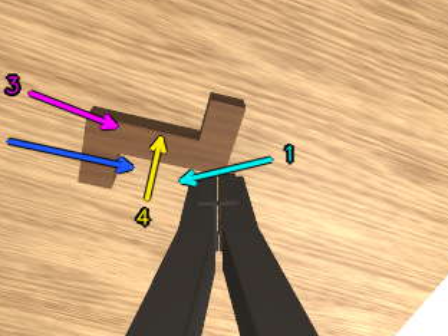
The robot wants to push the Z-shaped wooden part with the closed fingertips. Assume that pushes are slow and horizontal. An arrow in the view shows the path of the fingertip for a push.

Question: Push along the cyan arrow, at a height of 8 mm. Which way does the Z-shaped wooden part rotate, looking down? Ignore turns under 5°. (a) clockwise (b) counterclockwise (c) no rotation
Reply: a
